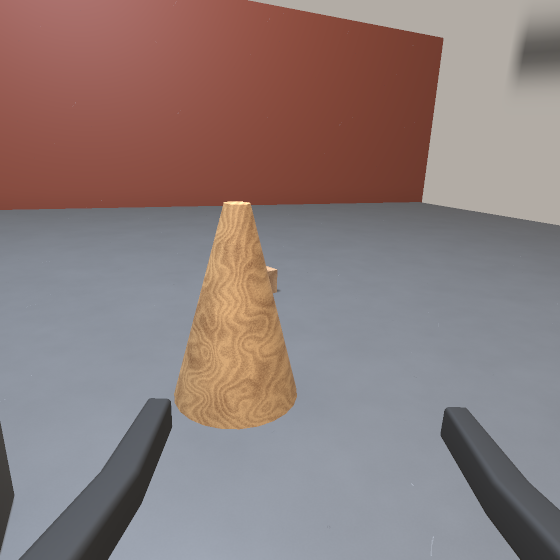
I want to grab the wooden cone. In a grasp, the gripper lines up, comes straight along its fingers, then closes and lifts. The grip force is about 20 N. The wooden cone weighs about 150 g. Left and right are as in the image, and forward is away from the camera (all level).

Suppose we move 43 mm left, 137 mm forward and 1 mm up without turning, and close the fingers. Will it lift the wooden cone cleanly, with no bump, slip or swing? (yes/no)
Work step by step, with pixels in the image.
Open fingertips: (156, 270) and (283, 274)
Their height above the table: 81 mm
Way in: clear.
The fingers overlap it by 17 mm from their tips.
Width at the pads: 37 mm
Once gripped, the pads press on it about 20° from head-on.
Weight: about 150 g
Center of mass: (236, 339)
The pads can hold that.
Answer: yes

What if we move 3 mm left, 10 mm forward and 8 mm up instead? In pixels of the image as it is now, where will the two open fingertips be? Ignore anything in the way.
(166, 370) and (421, 378)
